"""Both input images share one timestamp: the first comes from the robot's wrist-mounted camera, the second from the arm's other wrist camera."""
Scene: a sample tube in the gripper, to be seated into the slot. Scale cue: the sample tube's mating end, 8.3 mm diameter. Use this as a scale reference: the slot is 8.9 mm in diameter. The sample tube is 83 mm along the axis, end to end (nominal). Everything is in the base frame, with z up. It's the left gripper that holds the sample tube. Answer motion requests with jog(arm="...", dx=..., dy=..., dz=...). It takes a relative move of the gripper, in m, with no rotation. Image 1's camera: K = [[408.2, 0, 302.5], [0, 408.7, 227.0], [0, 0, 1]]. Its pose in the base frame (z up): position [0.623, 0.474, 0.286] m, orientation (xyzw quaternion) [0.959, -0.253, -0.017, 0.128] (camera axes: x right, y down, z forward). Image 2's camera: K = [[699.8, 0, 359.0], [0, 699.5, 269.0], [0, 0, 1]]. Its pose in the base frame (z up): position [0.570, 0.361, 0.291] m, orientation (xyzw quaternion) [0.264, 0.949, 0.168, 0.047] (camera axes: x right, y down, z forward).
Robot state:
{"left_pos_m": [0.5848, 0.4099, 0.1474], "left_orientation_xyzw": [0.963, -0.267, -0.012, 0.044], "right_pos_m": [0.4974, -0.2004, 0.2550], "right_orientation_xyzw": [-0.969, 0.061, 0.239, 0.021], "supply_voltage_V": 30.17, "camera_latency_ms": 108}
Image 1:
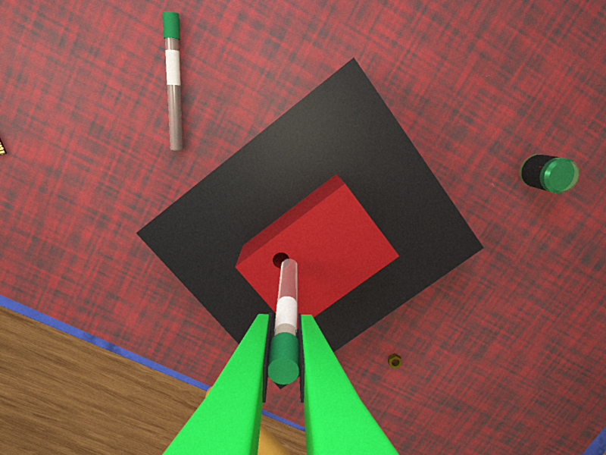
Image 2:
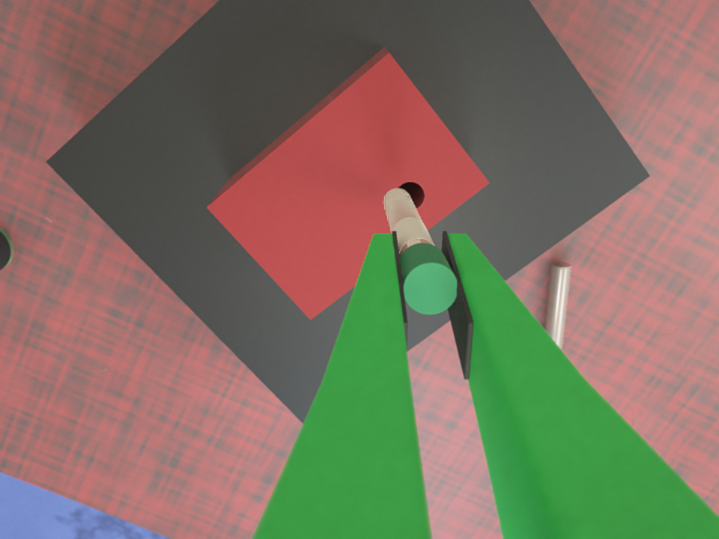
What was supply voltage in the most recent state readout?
30.17 V
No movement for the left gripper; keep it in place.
jog(arm="left", dx=0.0000, dy=0.0000, dz=0.0000)
